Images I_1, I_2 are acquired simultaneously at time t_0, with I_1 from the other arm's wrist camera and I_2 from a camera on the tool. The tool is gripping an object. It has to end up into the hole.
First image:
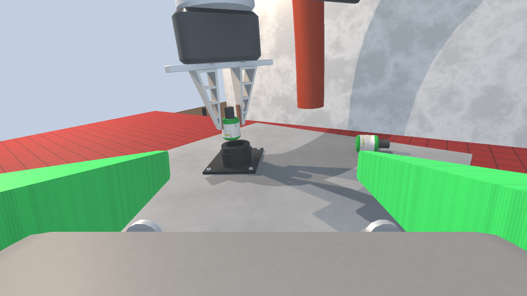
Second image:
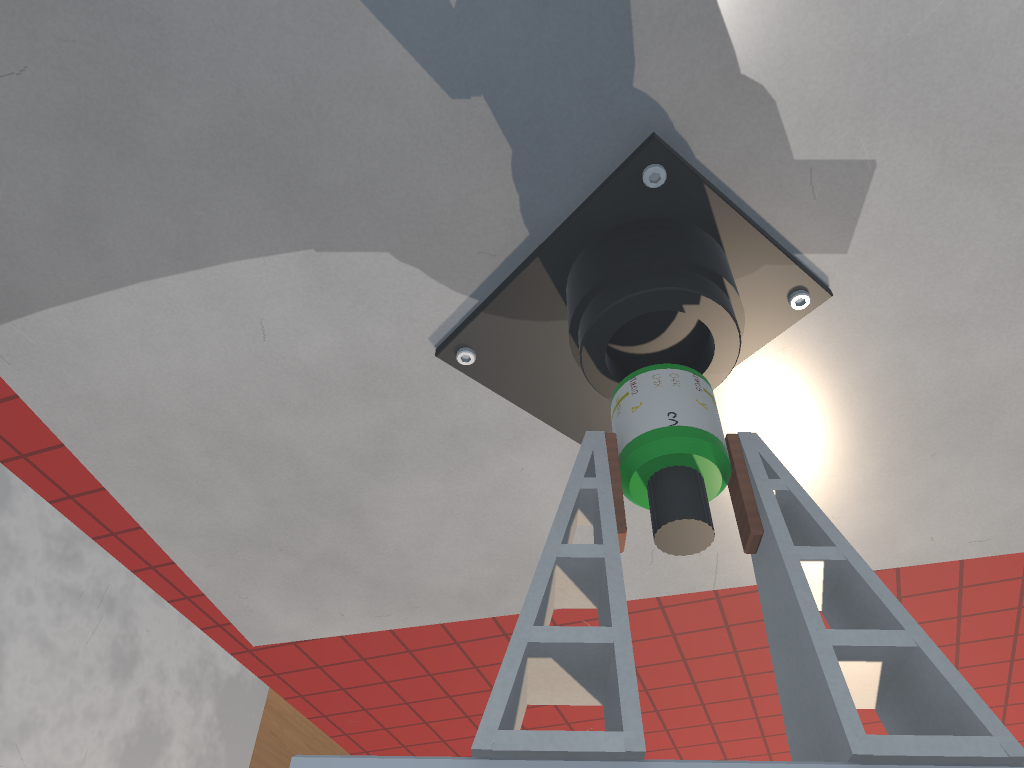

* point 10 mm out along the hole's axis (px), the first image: [234, 135]
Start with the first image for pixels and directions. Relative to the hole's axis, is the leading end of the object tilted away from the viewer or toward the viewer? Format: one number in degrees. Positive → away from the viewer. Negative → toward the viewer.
1
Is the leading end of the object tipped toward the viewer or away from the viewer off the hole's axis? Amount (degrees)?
away, 1 degree
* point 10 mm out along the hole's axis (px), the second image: [666, 387]
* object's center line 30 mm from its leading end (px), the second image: [679, 510]
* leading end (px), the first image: [232, 138]
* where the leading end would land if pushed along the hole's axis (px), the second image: [657, 378]
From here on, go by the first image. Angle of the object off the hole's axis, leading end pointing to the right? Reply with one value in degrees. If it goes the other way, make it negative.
-1
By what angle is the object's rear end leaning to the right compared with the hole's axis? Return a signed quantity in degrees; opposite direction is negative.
1
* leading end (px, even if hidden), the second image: [660, 395]
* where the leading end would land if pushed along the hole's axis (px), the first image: [232, 142]
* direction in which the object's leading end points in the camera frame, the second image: [0.03, -0.67, 0.74]
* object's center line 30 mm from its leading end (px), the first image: [229, 112]
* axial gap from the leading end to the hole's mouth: 5.2 mm
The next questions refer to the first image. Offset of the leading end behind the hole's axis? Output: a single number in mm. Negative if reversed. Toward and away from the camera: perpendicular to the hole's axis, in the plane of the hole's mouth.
6.1
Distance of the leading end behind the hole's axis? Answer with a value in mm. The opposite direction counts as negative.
6.1
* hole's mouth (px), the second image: [659, 353]
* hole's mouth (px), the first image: [235, 143]
